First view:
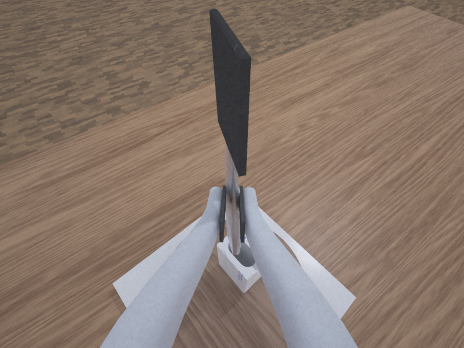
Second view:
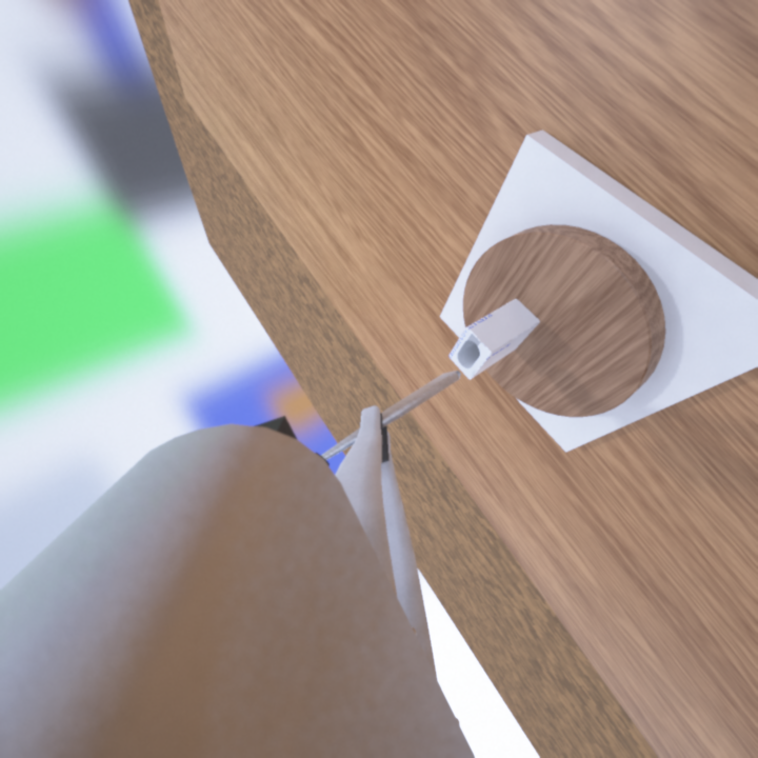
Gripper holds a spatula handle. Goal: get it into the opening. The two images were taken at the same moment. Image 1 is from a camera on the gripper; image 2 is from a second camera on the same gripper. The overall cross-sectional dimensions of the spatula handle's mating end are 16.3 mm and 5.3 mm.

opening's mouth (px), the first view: (242,251)
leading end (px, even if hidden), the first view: (233,245)
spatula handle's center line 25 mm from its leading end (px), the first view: (233,227)
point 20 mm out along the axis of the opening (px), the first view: (243,241)
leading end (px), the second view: (455,373)
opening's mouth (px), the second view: (468,354)
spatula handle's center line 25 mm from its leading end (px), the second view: (422,394)
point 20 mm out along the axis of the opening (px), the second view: (443,370)
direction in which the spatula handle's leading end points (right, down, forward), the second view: [0.82, -0.48, 0.32]
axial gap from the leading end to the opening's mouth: 13 mm
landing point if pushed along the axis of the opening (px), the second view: (470,363)
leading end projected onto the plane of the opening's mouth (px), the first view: (233,251)
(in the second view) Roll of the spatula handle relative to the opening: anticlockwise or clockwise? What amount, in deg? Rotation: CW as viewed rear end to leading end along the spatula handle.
26° clockwise
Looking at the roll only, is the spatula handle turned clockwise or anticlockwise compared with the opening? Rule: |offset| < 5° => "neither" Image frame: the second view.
clockwise
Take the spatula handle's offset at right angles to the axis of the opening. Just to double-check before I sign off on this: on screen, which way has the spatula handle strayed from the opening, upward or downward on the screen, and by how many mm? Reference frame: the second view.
Downward, 5 mm
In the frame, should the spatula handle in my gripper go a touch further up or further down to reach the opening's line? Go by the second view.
up
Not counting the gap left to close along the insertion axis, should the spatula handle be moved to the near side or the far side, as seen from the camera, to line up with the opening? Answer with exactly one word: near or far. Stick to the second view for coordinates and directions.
near
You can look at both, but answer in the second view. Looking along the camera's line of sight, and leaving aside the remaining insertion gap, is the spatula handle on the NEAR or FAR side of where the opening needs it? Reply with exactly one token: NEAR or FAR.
FAR
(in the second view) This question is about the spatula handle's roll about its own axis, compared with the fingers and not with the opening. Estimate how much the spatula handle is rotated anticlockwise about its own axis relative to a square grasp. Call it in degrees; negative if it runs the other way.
16
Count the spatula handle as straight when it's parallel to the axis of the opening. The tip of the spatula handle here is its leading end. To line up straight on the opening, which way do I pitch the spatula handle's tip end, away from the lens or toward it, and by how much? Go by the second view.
Away from the lens, 3°
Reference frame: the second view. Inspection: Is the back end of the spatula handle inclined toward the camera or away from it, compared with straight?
The back end is inclined 3° away from the camera.
